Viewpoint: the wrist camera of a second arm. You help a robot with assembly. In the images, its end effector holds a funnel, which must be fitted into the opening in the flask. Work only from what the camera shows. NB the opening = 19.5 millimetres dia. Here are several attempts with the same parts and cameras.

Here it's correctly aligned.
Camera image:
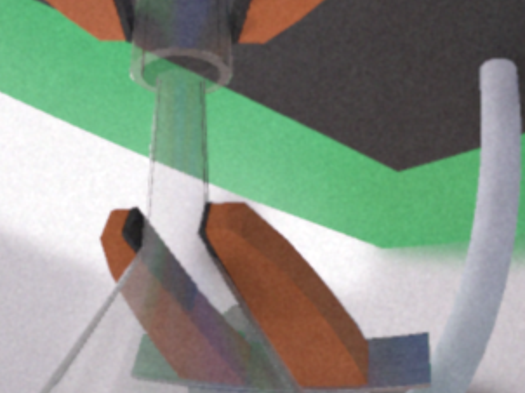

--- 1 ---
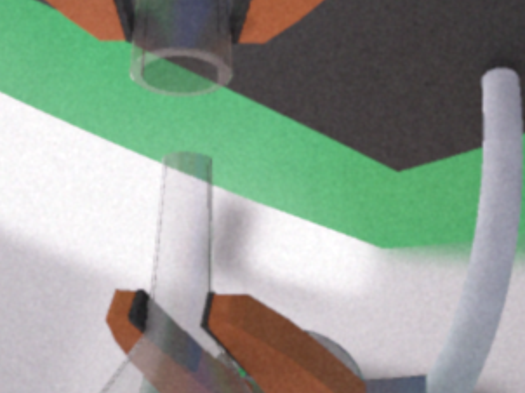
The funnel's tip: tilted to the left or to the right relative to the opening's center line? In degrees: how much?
Right, 1°
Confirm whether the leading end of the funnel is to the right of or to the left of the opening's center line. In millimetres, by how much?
Right, 2 mm
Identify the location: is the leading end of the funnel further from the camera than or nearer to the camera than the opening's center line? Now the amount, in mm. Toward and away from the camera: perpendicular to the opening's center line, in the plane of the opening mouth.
Further, 5 mm
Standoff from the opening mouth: 20 mm

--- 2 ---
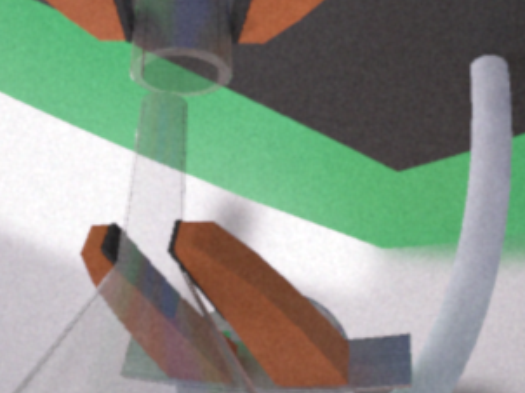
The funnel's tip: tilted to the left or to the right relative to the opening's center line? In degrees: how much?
Right, 2°
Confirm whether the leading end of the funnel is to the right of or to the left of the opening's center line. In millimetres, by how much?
Left, 4 mm
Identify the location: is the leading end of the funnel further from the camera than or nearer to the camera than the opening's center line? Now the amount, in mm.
Further, 6 mm
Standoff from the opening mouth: 5 mm

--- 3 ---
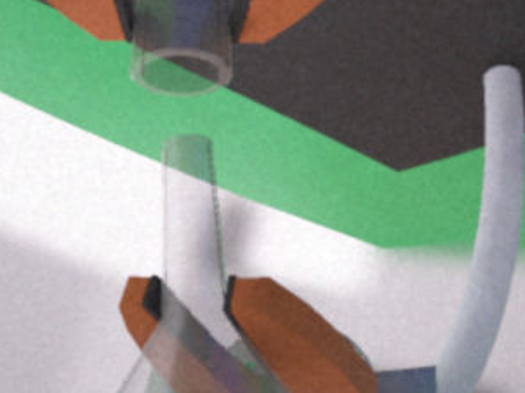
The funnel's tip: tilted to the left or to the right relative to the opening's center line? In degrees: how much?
Left, 4°
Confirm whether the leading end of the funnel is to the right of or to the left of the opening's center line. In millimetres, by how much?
Right, 2 mm
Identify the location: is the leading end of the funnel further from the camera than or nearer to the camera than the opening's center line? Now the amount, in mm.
Further, 3 mm
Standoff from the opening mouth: 16 mm
